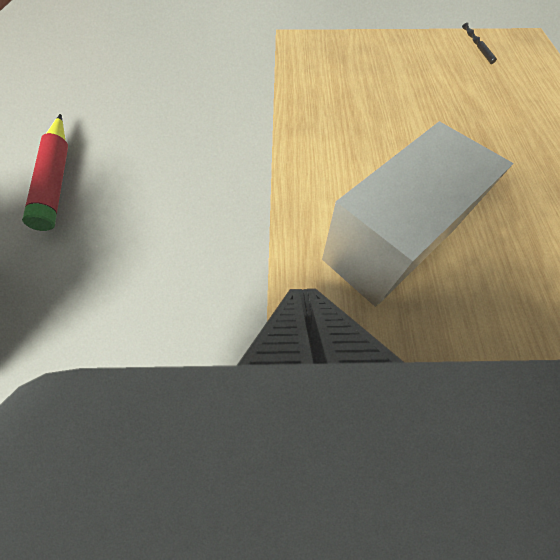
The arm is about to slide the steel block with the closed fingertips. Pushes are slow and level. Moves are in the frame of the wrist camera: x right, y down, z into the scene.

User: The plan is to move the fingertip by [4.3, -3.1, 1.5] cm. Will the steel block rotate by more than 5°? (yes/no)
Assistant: no
